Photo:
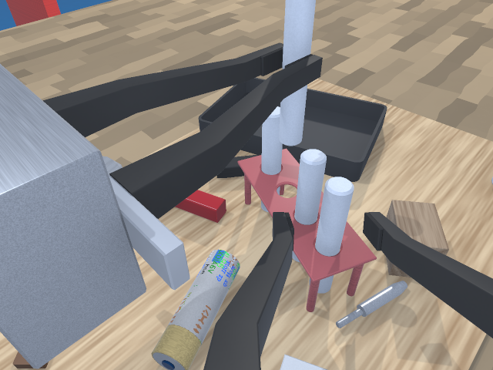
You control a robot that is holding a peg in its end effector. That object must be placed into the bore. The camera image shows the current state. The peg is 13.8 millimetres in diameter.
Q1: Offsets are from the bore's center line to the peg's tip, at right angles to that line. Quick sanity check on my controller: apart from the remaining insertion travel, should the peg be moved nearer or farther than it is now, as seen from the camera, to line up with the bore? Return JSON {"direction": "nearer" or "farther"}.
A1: {"direction": "nearer"}

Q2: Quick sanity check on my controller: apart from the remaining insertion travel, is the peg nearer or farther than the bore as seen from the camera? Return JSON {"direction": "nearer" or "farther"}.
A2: {"direction": "farther"}
